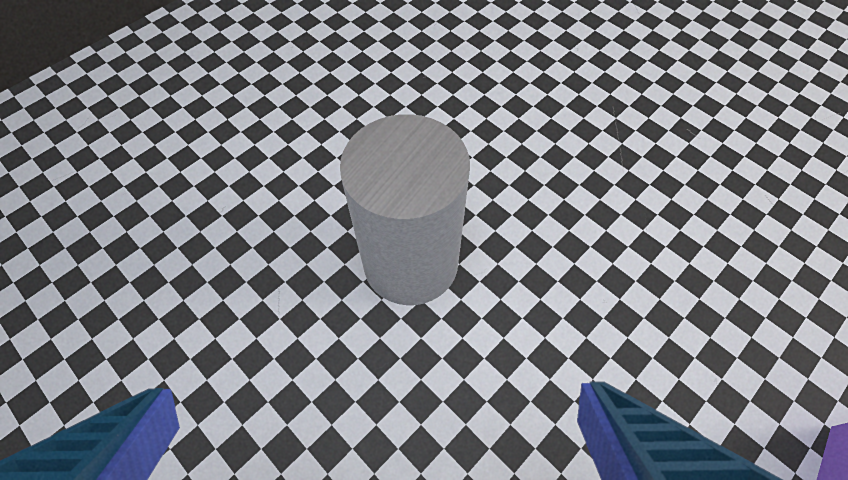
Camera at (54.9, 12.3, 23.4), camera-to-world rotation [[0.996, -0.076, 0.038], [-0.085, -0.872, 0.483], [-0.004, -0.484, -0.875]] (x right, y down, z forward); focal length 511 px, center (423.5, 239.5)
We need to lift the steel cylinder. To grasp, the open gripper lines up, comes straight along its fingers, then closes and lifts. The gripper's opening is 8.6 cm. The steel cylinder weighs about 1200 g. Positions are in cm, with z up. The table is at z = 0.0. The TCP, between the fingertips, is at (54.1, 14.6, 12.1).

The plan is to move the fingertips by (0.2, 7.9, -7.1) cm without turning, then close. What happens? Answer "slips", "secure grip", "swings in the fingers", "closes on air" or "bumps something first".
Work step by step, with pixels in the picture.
Open fingertips: (284, 242) and (494, 239)
Their height above the table: 5.1 cm
Way in: clear.
The fingers overlap it by 1.5 cm from their tips.
They meet a corner or a slope.
That's too steep for friction to hold.
Answer: slips
